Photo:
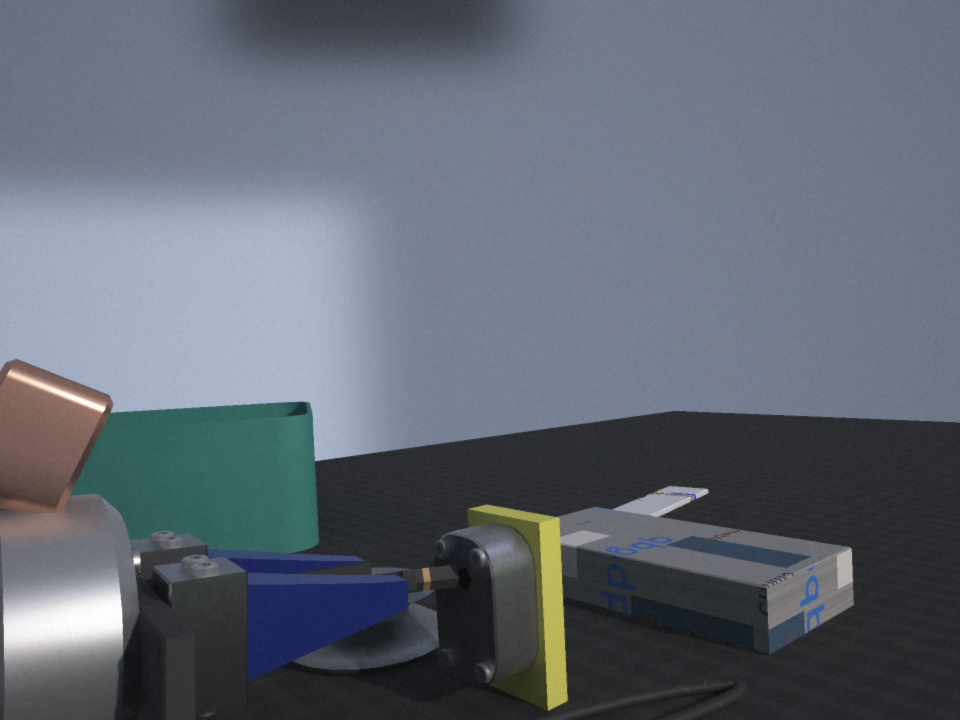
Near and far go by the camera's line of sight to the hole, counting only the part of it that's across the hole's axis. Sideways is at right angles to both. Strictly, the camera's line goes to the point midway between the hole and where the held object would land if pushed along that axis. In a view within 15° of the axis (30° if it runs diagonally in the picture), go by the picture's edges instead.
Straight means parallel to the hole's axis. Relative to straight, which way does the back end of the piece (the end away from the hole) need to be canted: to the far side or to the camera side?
Camera side

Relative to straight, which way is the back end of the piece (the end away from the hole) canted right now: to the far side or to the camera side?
Far side

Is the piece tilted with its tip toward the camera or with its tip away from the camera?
It's tilted 24° with its tip toward the camera.

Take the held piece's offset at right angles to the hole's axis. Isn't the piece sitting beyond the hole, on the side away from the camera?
Yes

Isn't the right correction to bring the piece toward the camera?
Yes

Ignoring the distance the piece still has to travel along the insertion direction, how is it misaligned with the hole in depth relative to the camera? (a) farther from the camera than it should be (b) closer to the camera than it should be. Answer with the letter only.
a

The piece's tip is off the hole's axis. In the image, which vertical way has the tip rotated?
Down

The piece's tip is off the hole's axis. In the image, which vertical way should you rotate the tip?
Up

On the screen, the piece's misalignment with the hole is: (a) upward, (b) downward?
(a) upward
